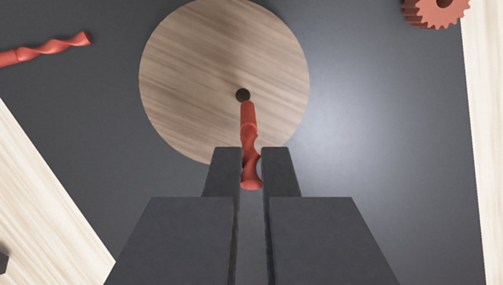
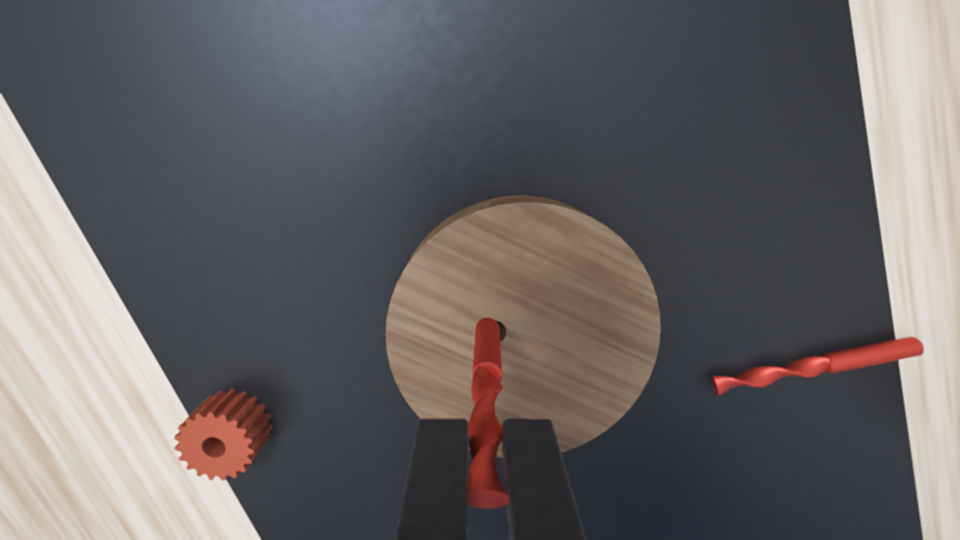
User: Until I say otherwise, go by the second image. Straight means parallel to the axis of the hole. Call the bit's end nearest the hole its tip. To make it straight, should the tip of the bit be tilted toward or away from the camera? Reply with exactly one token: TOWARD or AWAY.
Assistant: TOWARD
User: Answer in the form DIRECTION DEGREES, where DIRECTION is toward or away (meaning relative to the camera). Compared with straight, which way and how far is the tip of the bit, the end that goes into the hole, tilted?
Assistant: away 2
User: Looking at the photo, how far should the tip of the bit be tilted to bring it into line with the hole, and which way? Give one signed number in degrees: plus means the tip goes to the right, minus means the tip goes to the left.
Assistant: -2°
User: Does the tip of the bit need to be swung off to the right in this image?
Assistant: No.
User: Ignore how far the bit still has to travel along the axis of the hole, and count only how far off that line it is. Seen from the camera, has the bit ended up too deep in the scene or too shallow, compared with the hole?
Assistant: Too shallow
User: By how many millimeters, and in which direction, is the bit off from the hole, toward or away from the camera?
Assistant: 5.5 mm toward the camera
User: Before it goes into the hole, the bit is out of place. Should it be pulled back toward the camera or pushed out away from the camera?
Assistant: Pushed out
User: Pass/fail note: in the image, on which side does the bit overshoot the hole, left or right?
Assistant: Left
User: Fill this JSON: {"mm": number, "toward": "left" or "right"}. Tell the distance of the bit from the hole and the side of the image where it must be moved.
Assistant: {"mm": 2.4, "toward": "right"}
